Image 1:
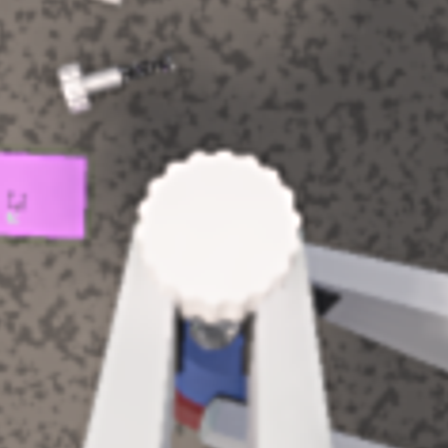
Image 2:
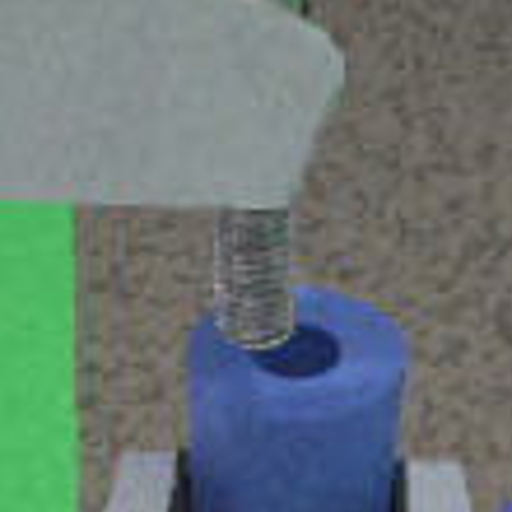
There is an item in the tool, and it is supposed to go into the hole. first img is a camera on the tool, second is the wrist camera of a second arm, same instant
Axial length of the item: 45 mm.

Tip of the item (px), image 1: (214, 326)
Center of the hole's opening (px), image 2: (295, 350)
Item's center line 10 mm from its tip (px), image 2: (255, 242)
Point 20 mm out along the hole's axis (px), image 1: (245, 269)
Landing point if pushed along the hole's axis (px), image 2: (255, 336)
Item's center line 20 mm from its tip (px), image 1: (215, 289)
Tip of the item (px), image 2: (255, 330)
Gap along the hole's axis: 0.8 mm
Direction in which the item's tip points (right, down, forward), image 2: [0.01, 0.73, 0.68]
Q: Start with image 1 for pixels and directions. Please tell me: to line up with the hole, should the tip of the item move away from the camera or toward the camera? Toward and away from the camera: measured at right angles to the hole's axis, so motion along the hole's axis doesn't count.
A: Away
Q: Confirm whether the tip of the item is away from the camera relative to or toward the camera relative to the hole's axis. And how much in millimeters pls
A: Toward, 4.1 mm
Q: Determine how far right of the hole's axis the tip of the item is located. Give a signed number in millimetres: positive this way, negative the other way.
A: -2.2
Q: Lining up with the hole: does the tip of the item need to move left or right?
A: Right
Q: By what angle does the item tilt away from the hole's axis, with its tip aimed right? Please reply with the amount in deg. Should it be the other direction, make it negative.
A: +3
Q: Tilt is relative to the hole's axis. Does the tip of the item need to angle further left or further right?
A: Further left
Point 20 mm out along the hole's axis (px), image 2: (302, 172)
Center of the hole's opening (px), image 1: (233, 307)
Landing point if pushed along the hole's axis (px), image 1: (213, 327)
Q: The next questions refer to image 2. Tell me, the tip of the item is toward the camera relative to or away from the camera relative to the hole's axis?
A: Away
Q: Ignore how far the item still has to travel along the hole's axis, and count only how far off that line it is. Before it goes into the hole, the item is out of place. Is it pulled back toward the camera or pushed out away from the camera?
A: Pushed out
